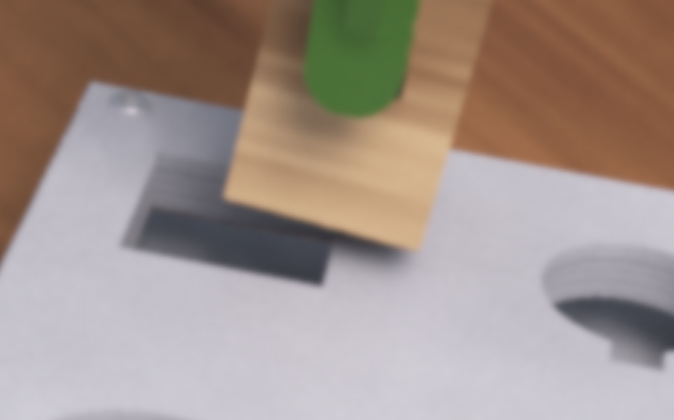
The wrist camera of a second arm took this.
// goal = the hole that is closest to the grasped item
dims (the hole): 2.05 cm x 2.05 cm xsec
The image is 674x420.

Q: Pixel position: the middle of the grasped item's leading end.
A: [333, 194]

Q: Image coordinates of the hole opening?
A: [237, 217]

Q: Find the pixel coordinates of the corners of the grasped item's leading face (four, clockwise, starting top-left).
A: [257, 140], [432, 187], [415, 251], [227, 200]

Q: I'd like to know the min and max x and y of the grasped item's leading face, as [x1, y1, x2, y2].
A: [227, 140, 432, 251]

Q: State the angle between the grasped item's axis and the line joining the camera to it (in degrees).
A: 69.8 deg

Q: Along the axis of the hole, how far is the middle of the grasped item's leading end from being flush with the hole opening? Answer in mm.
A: 2.8 mm

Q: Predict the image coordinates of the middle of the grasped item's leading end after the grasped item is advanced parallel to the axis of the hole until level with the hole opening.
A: [328, 218]

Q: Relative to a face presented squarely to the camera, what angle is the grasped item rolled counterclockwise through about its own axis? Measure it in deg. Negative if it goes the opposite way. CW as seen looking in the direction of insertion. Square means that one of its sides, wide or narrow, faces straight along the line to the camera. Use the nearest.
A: -2.0

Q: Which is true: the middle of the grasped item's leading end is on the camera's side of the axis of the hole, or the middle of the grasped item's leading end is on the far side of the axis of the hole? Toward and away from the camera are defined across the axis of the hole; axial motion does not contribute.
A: far side

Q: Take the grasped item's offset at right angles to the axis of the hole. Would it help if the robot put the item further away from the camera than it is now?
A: No

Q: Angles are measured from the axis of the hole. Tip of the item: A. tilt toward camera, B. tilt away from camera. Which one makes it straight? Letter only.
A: B

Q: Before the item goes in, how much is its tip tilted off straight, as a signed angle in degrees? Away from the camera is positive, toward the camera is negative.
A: -8.3°

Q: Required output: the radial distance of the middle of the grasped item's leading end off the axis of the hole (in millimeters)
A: 9.6 mm
